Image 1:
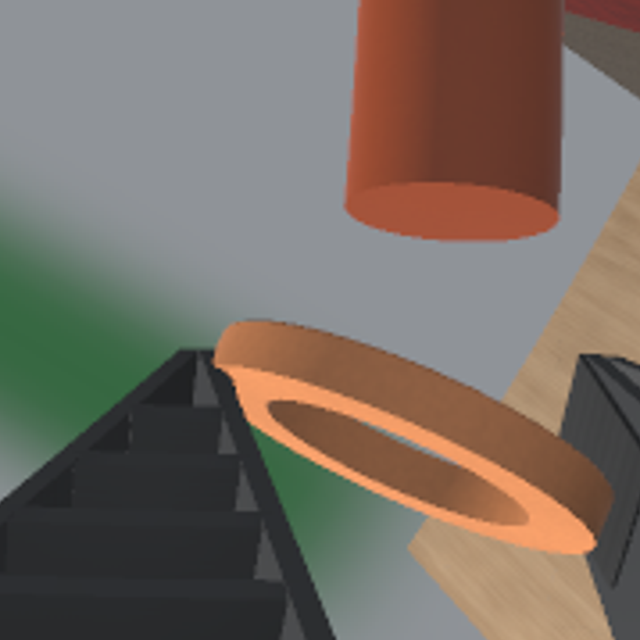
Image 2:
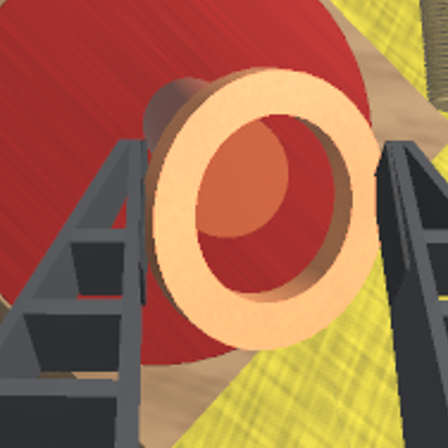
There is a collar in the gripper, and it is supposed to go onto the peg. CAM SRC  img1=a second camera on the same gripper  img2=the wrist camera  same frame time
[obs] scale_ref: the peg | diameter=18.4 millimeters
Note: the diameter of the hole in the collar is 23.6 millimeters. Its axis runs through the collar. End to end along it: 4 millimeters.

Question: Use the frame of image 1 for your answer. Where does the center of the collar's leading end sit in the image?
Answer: (417,419)

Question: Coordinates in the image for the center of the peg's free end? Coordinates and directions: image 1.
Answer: (451,214)

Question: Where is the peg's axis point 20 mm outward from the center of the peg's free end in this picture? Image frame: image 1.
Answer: (431,453)

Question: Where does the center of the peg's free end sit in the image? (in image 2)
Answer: (228,174)

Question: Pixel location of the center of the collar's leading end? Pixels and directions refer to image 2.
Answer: (260,200)

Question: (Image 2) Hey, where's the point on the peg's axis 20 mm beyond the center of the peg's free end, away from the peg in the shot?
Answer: (253,205)

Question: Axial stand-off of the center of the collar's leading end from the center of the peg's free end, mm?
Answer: 17.4 mm

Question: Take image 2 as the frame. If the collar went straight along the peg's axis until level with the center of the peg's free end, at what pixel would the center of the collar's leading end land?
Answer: (238,174)

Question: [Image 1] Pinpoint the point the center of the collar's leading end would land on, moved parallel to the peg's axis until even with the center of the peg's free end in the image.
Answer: (434,212)

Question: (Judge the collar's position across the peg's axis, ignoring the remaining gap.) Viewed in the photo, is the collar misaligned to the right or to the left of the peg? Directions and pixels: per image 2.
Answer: Right

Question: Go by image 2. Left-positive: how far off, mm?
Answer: -1.5 mm

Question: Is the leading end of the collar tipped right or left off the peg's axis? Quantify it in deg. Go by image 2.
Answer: Left, 19 degrees

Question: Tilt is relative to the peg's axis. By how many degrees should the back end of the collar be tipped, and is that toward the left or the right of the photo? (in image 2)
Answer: 19°, toward the left.

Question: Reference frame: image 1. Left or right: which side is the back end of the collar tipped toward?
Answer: Left

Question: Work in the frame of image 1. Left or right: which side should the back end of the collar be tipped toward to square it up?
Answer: Right
